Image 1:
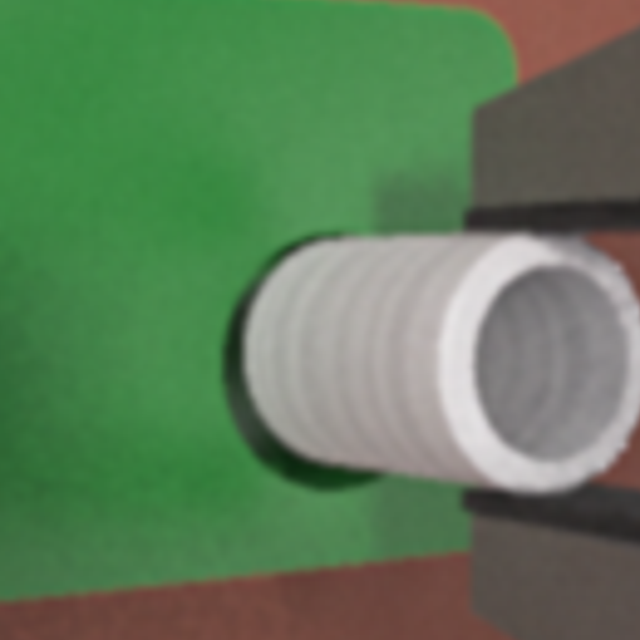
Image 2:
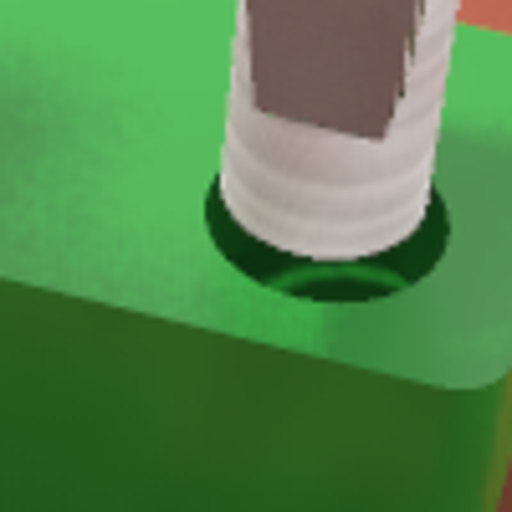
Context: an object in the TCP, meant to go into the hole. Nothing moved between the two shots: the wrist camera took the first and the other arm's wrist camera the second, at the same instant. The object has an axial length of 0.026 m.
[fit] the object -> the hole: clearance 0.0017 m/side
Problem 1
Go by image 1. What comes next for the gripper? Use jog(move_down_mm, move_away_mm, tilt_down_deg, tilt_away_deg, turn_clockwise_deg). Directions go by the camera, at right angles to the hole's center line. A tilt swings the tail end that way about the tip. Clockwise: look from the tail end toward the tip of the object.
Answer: jog(1.0, 0.8, 0, 0, 0)
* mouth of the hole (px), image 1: (337, 362)
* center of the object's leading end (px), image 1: (343, 351)
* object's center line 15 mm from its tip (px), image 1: (453, 357)
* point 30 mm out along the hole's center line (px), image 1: (573, 379)
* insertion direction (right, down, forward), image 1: [-0.52, -0.05, 0.85]
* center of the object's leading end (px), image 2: (324, 187)
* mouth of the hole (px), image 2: (326, 216)
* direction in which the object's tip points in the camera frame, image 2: [-0.03, 0.76, 0.65]
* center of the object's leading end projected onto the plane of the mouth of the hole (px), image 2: (321, 206)
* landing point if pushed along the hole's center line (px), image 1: (328, 350)
